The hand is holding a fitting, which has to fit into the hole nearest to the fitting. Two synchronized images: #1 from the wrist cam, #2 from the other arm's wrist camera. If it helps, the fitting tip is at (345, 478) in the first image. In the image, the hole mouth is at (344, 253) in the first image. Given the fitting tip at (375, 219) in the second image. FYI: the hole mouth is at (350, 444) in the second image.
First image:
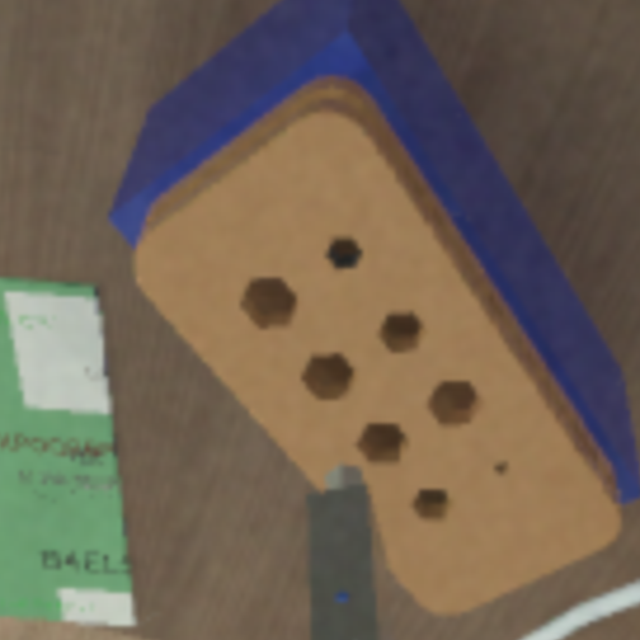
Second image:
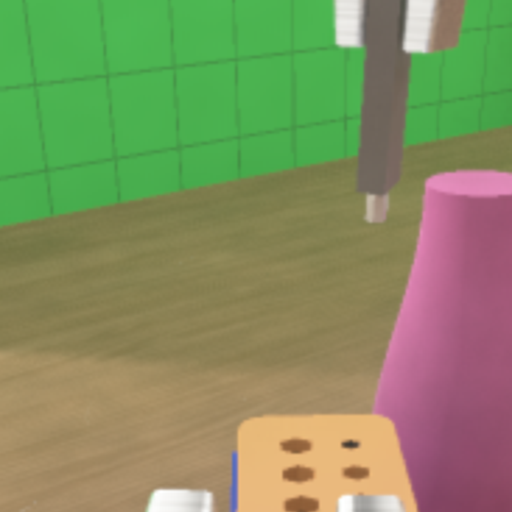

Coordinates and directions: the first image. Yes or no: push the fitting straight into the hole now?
No. Tilt the fitting's rear end 6 degrees left and 4 degrees to the near side, pivoting on its tip. Roll it 24 degrees counterclockwise, as seen from its rear end. Move the fitting 3 mm left and 4 mm to the far side. Then push it straight in.
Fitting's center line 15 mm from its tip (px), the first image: (350, 564)
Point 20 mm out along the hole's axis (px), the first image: (337, 318)
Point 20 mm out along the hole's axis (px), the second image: (352, 380)
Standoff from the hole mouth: 64 mm
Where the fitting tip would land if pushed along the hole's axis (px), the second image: (367, 442)
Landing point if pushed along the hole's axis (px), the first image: (366, 233)
